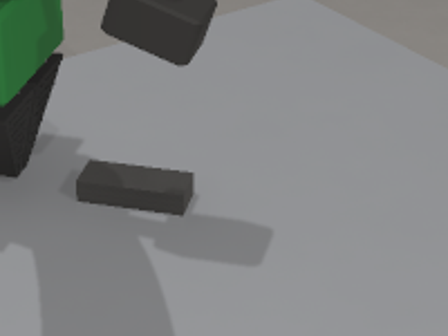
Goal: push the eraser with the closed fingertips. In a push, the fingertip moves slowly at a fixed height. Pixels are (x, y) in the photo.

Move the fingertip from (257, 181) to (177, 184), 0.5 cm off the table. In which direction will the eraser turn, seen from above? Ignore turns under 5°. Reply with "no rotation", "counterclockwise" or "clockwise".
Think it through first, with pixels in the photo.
In the photo, it goes mostly left.
The center of mass is at (135, 187).
The push's line passes through the center of mass.
Pushing left, through the center of mass, slides it with almost no turn.
Answer: no rotation
